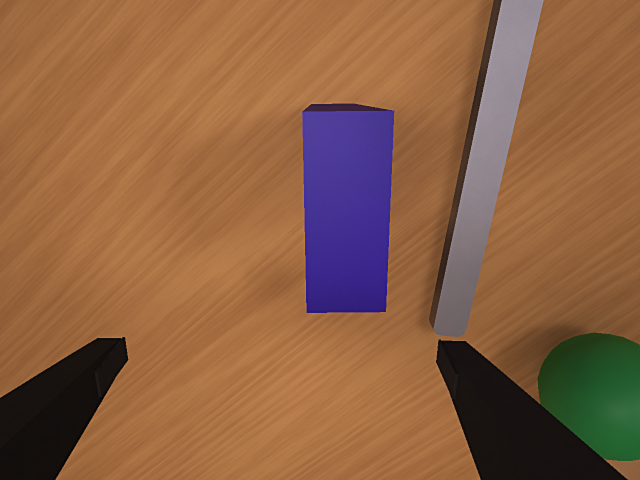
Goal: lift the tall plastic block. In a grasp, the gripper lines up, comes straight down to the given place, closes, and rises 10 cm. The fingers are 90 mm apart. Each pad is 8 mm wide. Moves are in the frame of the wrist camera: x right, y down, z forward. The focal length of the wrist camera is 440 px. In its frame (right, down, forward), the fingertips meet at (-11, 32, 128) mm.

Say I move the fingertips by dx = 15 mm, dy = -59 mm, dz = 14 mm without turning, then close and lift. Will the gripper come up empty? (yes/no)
no
